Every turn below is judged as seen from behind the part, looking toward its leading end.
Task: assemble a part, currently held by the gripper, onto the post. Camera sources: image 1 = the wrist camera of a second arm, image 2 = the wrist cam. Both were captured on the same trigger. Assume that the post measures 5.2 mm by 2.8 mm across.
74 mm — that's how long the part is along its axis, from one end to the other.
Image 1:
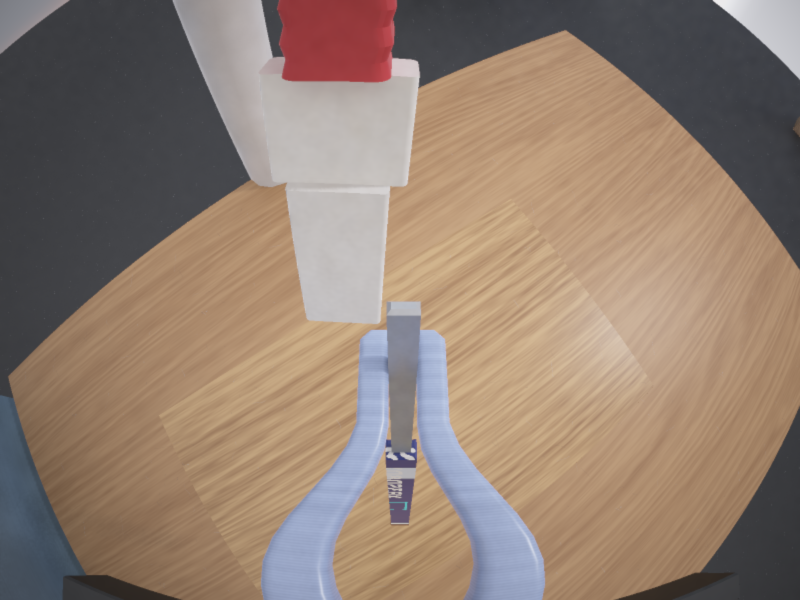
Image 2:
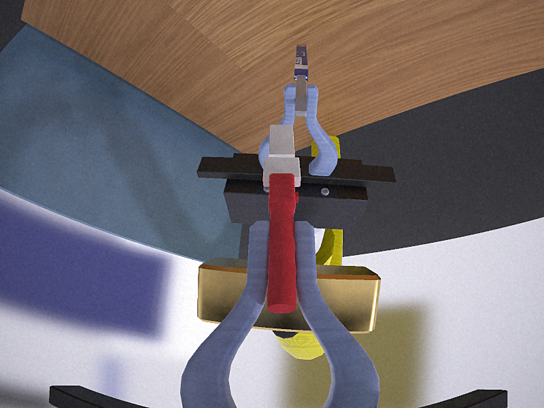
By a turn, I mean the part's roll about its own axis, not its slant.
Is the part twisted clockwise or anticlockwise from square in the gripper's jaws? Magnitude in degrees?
0 degrees
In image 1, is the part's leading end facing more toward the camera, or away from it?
away
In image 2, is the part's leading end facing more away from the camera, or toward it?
away
